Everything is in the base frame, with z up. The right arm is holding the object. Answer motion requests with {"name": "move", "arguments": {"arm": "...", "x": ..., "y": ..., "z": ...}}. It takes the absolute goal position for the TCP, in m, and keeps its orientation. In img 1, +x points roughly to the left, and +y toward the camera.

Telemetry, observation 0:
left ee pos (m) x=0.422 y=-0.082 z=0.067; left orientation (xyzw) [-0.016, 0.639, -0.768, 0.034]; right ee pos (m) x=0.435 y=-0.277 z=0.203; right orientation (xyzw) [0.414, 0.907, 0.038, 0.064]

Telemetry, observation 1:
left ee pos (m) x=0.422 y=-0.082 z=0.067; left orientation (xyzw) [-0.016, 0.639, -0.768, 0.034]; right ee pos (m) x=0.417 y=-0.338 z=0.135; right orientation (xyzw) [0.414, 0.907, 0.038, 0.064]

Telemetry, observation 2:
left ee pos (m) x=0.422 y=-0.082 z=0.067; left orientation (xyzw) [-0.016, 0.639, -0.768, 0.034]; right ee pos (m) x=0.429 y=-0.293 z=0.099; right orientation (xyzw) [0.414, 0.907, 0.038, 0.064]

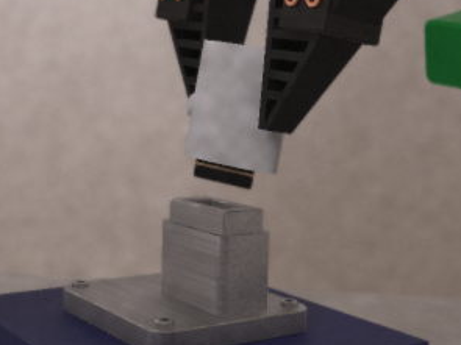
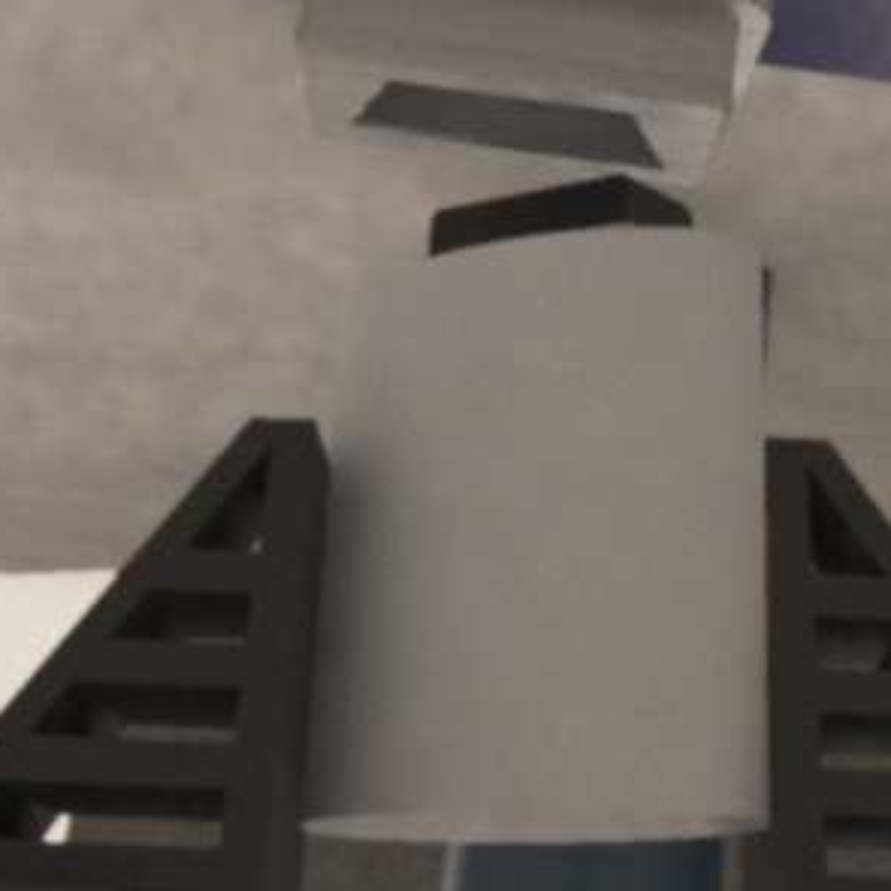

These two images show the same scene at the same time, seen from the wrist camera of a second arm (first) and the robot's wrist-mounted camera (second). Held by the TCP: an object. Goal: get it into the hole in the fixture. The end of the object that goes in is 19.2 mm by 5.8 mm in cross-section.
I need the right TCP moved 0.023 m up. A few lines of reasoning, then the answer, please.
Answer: Now at x=0.429 y=-0.293 z=0.099
Move by x=0.000 y=0.000 z=0.023
x: 0.429 + 0.000 = 0.429
y: -0.293 + 0.000 = -0.293
z: 0.099 + 0.023 = 0.122
So: {"name": "move", "arguments": {"arm": "right", "x": 0.429, "y": -0.293, "z": 0.122}}
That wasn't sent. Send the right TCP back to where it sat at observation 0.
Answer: {"name": "move", "arguments": {"arm": "right", "x": 0.435, "y": -0.277, "z": 0.203}}
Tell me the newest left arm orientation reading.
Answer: [-0.016, 0.639, -0.768, 0.034]
